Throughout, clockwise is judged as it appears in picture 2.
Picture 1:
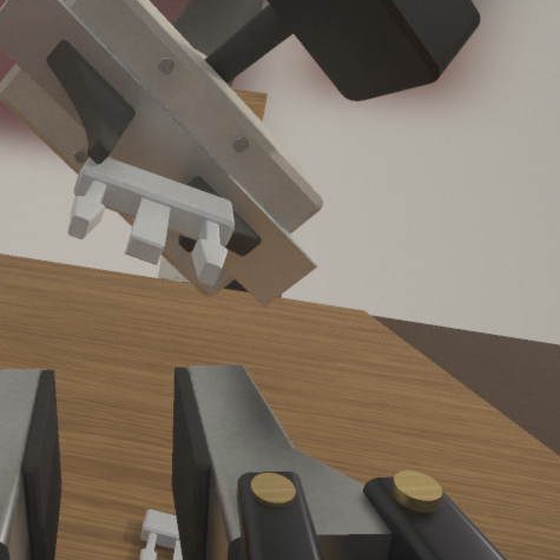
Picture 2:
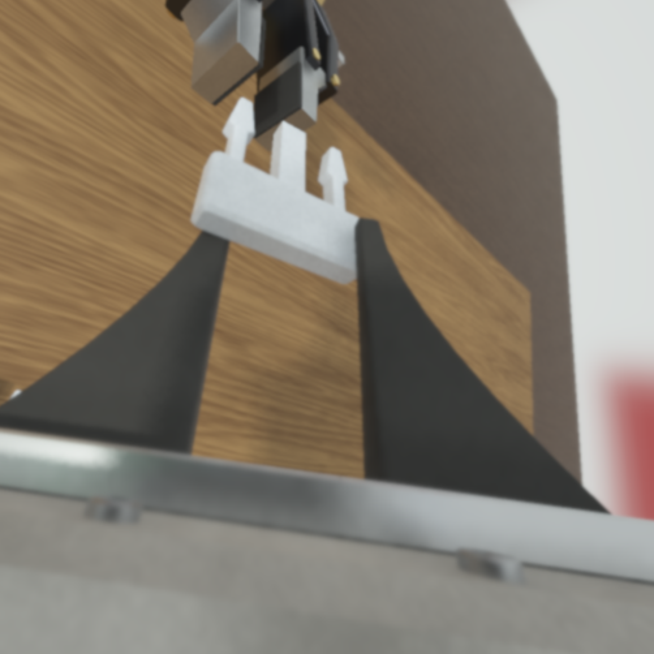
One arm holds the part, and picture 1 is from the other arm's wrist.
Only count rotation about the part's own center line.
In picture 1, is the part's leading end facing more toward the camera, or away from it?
Toward
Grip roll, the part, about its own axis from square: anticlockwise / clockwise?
Clockwise
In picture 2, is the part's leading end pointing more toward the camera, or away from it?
Away
